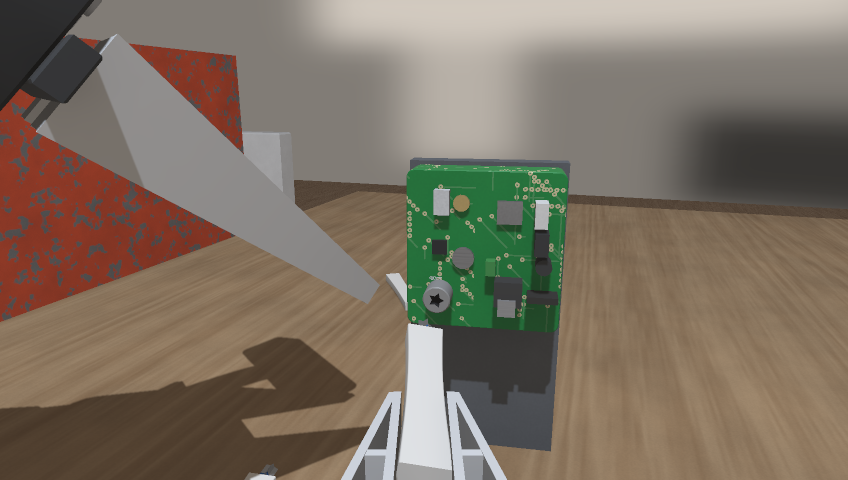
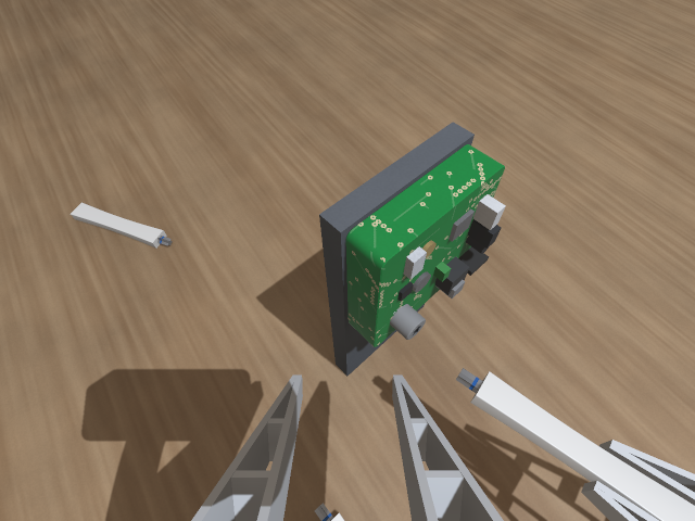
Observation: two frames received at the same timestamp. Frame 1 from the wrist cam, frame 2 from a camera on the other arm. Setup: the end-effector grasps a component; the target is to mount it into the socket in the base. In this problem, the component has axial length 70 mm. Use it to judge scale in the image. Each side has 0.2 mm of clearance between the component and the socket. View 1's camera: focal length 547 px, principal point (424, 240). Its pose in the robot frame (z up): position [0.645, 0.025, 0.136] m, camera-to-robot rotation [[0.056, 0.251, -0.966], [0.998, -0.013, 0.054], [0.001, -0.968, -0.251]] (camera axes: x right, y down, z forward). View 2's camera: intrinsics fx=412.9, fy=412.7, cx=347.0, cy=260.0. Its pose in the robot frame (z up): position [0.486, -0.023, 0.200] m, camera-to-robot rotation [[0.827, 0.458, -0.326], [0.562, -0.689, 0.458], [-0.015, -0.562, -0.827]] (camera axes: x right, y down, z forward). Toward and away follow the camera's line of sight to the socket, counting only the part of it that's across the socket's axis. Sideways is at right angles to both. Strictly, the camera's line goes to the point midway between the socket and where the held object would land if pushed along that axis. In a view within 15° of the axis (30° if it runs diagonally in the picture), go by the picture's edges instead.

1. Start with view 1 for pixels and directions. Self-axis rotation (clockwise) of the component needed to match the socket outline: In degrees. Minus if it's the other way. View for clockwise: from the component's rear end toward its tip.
-10
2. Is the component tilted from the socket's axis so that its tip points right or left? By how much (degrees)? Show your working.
Tip at (423, 324)
50 mm back along its center line: (423, 418)
If it were straight, that would be at (385, 414)
The difference has a component of 37.2 px right
At about 4.55 px/mm, that's 37.2 / 4.55 = 8.2 mm
Its rear end leans asin(8.2 / 50) = 9° that way, so its tip points left
Answer: 9° left
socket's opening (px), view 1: (436, 300)
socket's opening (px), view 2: (416, 330)
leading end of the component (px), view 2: (459, 373)
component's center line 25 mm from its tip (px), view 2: (533, 422)
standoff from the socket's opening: 19.4 mm
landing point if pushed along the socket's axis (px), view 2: (414, 332)
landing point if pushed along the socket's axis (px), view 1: (433, 302)
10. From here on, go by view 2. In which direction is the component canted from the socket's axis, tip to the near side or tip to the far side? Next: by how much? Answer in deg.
5° to the near side
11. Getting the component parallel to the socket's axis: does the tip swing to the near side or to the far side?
far side
